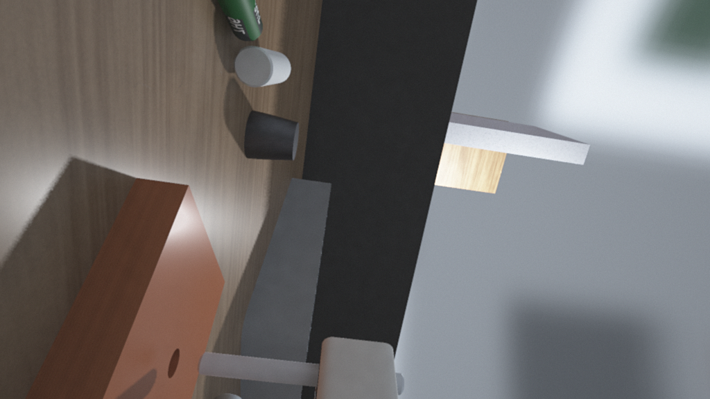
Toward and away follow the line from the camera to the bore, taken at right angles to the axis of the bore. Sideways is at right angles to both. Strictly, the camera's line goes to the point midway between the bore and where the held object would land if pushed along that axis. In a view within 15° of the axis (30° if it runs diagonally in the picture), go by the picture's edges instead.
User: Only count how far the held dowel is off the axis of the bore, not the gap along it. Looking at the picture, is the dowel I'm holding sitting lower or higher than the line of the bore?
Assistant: higher
